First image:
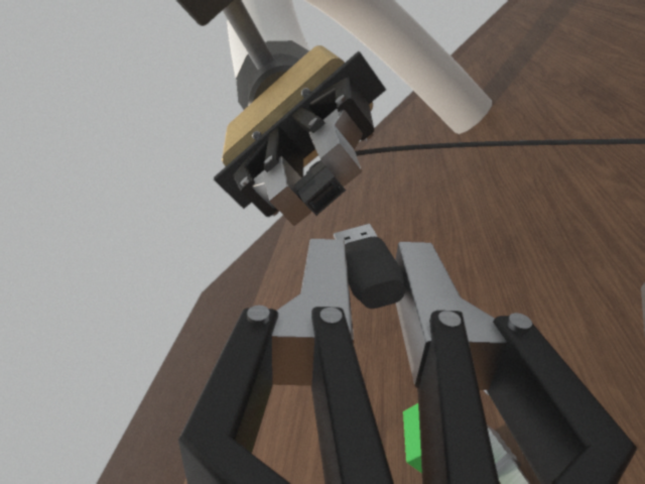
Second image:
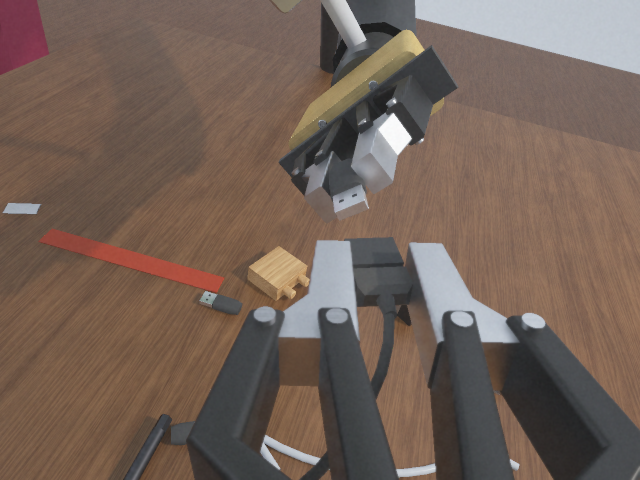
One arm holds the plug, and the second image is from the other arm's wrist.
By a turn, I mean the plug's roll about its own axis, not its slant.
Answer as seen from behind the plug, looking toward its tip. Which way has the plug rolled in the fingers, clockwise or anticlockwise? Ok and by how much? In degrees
15° anticlockwise
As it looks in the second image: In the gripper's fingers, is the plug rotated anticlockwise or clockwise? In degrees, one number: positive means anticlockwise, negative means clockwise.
-15
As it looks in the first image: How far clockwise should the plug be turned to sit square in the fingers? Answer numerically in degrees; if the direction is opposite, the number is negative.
+15
